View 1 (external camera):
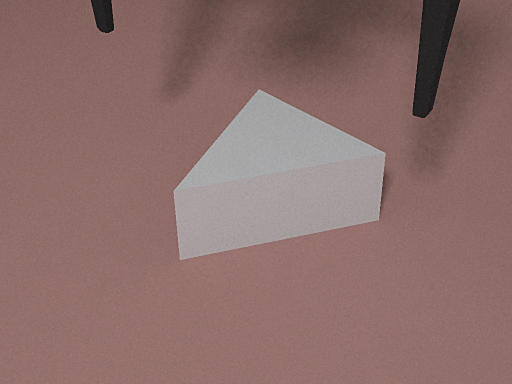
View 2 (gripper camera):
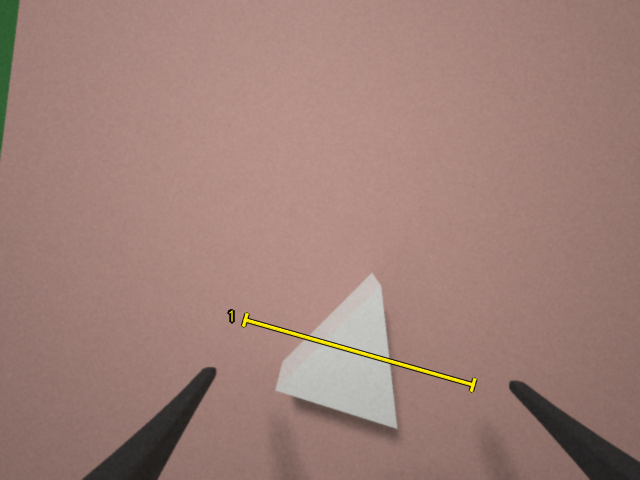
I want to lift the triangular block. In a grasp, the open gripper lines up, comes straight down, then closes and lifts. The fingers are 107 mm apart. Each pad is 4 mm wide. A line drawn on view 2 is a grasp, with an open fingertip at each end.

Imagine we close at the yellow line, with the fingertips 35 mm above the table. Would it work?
No
